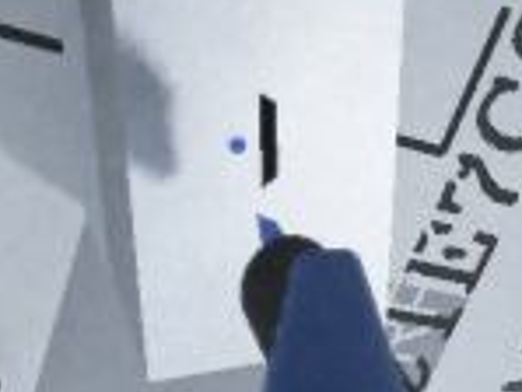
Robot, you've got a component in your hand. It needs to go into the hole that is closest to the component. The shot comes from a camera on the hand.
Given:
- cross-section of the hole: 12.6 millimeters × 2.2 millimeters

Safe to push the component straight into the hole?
No. Twist the component 7° clockwise, as seen from its back end. Move the component 4.8 mm to the right and 5.7 mm toward the top of the picture. Then slide it straight in.

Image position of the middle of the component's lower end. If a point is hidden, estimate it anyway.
[269, 253]

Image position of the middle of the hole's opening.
[268, 141]

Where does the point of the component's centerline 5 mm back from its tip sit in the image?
[281, 274]

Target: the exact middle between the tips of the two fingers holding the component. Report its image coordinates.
[328, 374]

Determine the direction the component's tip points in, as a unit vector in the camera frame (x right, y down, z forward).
[-0.28, -0.56, 0.78]

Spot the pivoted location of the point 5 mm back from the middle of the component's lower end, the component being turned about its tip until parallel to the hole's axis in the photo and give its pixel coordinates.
[282, 274]

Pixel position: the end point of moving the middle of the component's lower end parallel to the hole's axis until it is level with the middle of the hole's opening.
[232, 190]
